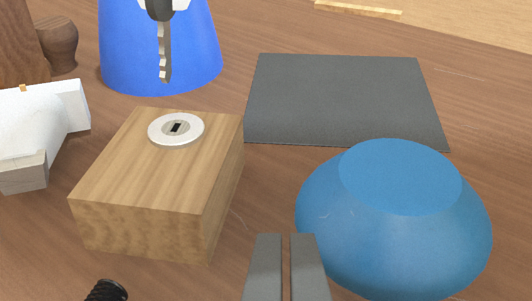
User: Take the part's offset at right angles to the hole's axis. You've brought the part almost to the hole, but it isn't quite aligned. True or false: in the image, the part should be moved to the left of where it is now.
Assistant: False

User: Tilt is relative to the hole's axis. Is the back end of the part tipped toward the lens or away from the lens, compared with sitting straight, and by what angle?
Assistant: Away from the lens, 8.1°

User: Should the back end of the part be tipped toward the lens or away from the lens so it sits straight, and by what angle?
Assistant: Toward the lens, 8.1°

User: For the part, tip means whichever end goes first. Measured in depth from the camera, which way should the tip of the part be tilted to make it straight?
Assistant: Away from the camera

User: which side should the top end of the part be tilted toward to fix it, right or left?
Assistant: left

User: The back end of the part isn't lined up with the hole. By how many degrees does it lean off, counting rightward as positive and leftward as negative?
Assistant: +6.6°

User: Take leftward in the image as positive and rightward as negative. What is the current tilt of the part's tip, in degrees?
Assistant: 6.6°
